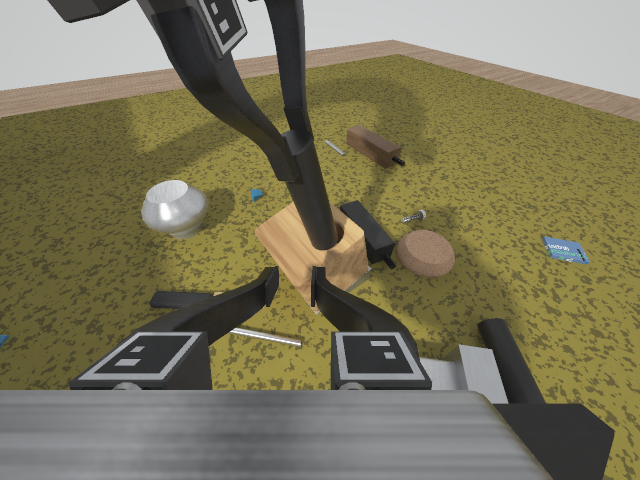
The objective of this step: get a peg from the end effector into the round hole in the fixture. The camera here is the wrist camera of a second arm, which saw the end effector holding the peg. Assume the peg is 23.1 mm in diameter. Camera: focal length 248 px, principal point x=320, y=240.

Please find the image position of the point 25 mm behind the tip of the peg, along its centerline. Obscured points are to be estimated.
x=318, y=220

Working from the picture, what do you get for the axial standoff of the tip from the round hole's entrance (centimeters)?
0.5 cm

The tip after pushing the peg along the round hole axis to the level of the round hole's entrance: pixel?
x=325, y=242

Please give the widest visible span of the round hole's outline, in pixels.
29 px

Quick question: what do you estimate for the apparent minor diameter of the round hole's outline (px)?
23 px

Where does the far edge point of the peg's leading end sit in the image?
x=320, y=228

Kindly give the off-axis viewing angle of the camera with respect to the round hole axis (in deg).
36°

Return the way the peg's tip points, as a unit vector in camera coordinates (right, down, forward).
[0.20, 0.54, 0.81]

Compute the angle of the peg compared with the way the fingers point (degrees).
0°

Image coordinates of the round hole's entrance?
x=329, y=232

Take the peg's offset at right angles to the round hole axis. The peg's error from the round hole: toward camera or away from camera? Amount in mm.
Toward camera, 8 mm.

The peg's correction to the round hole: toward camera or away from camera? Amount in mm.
Away from camera, 8 mm.

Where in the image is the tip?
x=324, y=238
